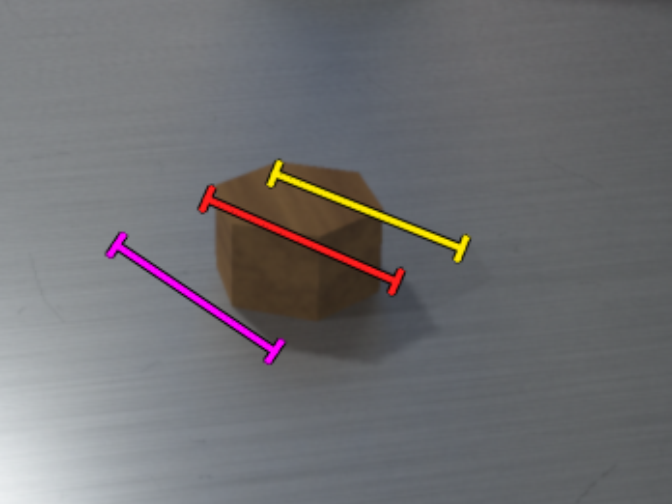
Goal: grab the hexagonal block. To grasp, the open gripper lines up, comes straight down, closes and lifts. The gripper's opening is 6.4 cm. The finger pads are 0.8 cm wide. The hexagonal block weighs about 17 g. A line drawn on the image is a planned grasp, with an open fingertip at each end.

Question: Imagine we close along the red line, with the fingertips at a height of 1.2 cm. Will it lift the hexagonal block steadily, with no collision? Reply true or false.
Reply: true
